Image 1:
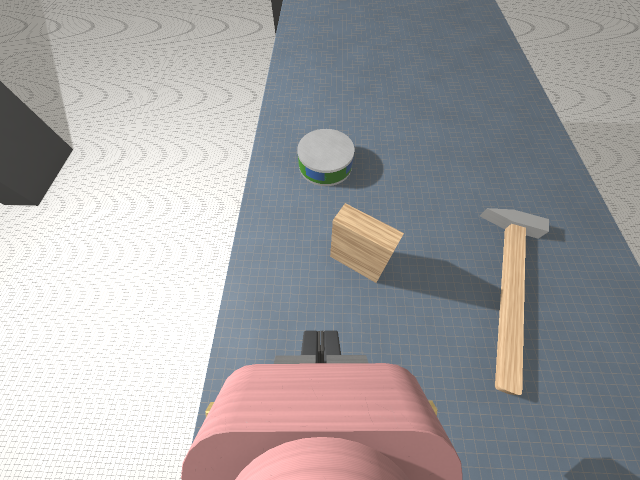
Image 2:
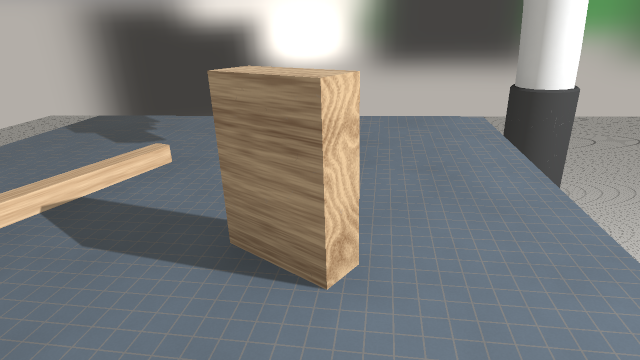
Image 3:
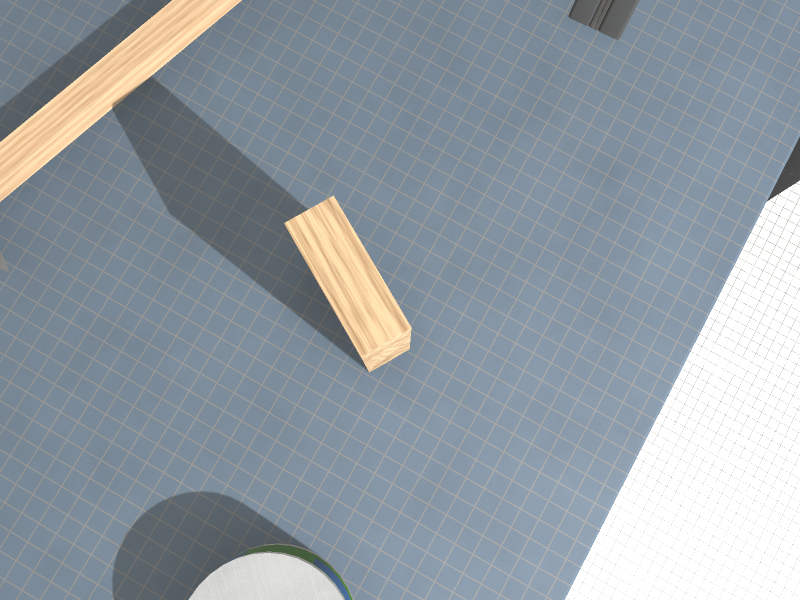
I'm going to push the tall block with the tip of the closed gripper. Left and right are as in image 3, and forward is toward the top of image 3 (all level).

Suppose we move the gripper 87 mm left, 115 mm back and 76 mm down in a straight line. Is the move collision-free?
No.
